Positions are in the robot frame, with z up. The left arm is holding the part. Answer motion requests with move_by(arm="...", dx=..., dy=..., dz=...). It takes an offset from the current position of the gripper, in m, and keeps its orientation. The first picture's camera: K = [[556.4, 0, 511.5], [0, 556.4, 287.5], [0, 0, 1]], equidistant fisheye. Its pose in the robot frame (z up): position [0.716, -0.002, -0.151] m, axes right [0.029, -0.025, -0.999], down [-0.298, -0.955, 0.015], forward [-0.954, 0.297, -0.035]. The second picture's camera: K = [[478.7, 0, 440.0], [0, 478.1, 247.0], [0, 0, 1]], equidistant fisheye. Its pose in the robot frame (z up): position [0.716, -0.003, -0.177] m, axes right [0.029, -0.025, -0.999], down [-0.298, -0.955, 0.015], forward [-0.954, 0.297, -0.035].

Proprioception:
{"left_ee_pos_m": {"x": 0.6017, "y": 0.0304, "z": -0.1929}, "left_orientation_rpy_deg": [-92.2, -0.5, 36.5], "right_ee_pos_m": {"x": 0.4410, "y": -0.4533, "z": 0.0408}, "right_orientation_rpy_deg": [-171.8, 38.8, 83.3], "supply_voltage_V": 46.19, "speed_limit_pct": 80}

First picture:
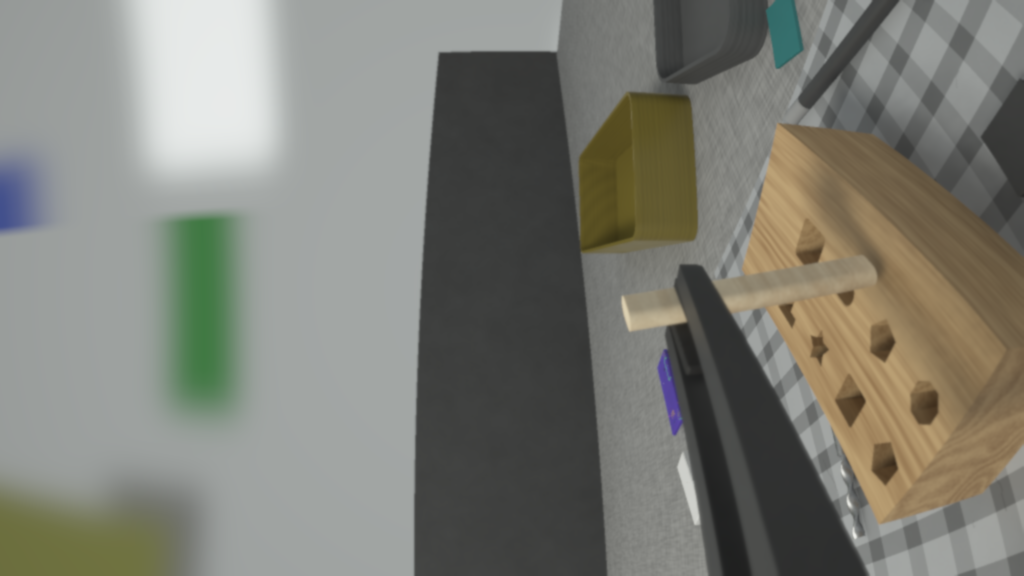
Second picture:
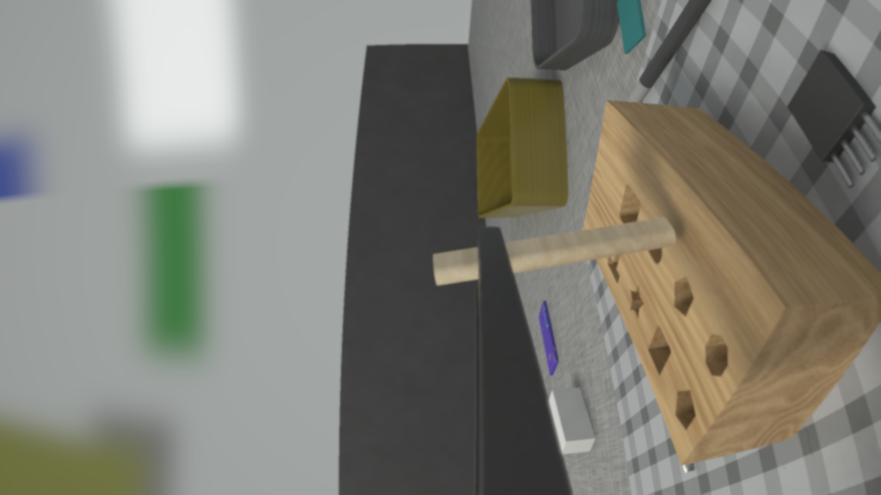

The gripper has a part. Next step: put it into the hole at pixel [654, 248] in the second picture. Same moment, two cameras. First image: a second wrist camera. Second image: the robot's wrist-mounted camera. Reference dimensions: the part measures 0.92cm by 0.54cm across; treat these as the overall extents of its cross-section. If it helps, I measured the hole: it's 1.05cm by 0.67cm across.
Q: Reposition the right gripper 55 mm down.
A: move_by(arm="right", dx=0.0000, dy=0.0000, dz=-0.0550)
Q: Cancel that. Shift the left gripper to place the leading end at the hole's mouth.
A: move_by(arm="left", dx=-0.0162, dy=0.0004, dz=-0.0037)
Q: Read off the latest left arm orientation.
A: [-92.2, -0.5, 36.5]
